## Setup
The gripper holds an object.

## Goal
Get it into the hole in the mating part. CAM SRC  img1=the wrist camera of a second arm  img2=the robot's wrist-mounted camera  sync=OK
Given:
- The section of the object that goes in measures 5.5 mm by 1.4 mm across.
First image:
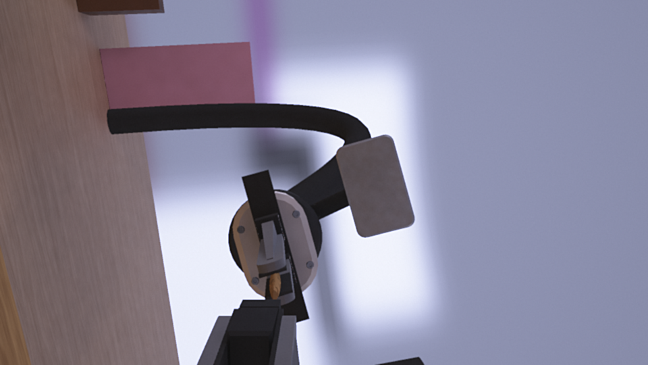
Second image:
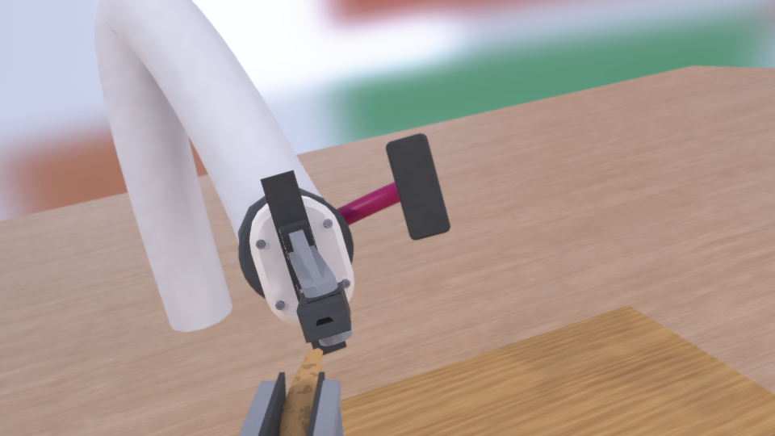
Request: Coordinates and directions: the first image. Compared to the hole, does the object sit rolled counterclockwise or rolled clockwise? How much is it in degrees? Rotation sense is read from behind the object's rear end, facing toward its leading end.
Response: 4° counterclockwise

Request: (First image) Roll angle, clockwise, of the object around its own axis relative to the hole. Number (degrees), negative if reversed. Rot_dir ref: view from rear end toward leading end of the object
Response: -4

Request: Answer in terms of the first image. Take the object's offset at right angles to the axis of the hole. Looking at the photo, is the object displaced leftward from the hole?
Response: No

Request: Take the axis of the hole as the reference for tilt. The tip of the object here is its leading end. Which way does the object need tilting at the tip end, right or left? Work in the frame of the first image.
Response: Left

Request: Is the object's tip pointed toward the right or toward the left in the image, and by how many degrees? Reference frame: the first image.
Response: Toward the right, 4°

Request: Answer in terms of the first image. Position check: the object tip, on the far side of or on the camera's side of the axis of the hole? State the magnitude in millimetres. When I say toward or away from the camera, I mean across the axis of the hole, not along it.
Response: 1.5 mm to the far side

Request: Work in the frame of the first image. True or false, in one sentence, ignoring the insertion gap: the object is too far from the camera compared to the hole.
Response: True, it is too far from the camera.

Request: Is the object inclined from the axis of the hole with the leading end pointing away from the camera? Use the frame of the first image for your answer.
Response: no

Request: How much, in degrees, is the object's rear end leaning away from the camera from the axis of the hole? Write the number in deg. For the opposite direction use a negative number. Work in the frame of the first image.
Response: 7
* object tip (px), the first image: (275, 297)
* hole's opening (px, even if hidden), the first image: (262, 323)
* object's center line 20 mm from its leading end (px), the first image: (275, 284)
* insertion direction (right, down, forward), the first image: [0.00, 0.10, -0.99]
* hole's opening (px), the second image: (323, 321)
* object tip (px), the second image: (313, 352)
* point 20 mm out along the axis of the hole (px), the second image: (321, 342)
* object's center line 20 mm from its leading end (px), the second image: (304, 391)
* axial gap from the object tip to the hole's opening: 28.7 mm
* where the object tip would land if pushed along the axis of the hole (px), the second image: (317, 320)
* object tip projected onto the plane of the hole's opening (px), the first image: (265, 329)

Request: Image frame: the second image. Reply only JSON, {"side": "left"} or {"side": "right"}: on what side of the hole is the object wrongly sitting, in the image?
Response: {"side": "left"}
